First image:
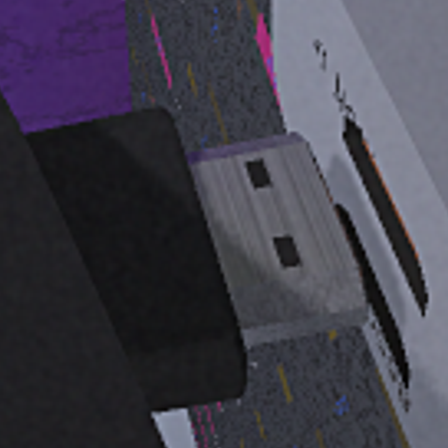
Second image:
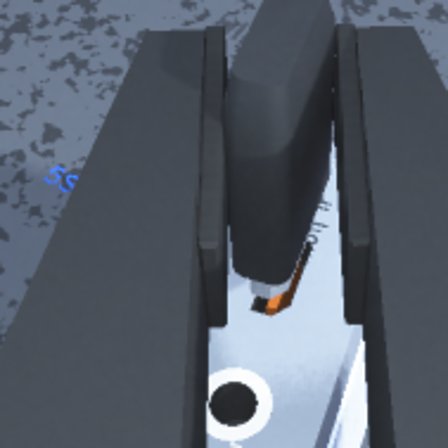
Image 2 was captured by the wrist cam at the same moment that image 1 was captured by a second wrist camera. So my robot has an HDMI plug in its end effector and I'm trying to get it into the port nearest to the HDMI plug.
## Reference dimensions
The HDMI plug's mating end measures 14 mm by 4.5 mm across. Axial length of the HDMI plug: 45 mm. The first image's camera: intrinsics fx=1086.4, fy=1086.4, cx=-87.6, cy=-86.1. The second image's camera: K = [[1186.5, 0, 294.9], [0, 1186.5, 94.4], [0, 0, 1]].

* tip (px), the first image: [332, 215]
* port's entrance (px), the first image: [383, 204]
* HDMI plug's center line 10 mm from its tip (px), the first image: [192, 242]
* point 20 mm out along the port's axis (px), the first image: [104, 258]
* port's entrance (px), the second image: [284, 271]
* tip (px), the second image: [283, 257]
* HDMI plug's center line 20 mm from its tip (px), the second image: [282, 167]
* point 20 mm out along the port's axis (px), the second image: [282, 185]
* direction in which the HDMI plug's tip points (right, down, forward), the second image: [0.00, 0.66, 0.76]
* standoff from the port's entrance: 4 mm
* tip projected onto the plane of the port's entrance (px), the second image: [283, 271]
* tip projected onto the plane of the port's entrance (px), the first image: [383, 205]

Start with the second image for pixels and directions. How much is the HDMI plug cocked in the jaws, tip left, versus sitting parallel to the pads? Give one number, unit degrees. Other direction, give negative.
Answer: 0

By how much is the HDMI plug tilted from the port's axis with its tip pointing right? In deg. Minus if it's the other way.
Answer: 0

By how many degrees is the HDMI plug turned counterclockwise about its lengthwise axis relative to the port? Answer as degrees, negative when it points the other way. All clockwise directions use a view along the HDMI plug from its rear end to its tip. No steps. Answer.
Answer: 0

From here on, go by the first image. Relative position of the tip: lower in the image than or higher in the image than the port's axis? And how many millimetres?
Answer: 0 mm

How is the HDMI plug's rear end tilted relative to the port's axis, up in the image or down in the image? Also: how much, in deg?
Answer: 0°

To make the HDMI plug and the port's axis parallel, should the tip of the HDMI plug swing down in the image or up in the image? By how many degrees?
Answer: 0°
